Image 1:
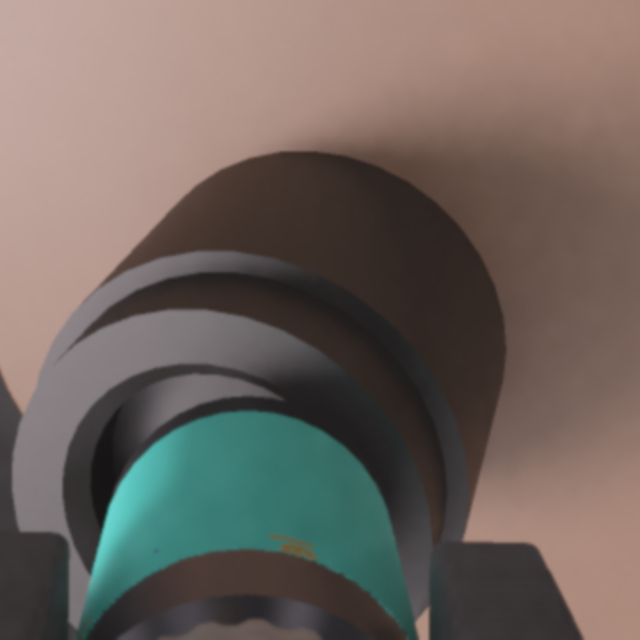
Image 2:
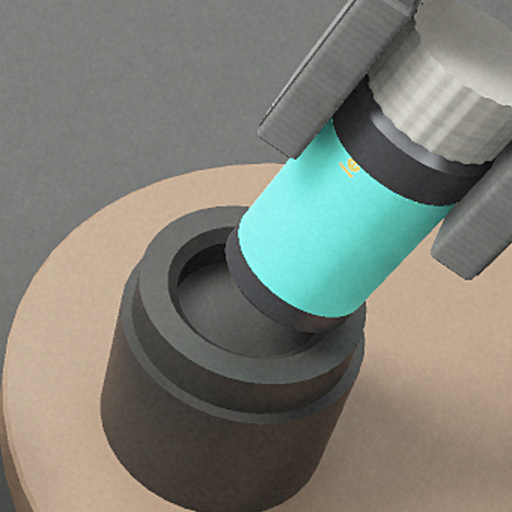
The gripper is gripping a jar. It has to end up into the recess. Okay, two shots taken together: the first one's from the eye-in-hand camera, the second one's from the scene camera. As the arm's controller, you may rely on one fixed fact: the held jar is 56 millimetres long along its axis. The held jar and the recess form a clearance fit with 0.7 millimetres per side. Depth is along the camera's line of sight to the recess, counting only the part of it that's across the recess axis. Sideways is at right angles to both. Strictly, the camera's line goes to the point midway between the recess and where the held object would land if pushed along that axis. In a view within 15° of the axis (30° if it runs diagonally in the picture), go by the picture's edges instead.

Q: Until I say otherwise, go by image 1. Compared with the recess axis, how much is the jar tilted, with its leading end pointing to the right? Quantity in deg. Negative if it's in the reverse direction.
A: -9
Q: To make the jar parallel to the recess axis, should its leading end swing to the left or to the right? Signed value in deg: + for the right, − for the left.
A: 9
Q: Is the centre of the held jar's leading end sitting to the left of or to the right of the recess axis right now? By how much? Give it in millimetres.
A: right, 3.1 mm
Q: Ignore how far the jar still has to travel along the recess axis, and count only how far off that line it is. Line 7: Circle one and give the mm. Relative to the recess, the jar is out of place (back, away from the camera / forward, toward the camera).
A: Forward, toward the camera, 3.3 mm
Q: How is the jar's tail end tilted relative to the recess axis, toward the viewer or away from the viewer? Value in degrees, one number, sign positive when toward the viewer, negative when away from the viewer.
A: 17
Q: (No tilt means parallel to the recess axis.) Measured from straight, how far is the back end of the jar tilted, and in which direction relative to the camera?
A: 17°, toward the camera
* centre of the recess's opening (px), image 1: (213, 515)
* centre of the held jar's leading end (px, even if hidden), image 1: (248, 526)
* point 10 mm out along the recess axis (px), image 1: (178, 578)
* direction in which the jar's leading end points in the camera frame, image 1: [0.01, -0.02, 1.00]
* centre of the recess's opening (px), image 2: (251, 290)
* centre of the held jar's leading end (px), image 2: (282, 282)
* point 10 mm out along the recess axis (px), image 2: (263, 253)
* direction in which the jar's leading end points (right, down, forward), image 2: [-0.34, 0.65, 0.68]
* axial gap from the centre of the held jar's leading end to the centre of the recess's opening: 3.4 mm
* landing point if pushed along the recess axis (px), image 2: (277, 294)
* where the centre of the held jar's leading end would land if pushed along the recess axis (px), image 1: (258, 506)
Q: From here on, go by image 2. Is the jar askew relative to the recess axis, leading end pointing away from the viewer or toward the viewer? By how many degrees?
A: toward, 9°
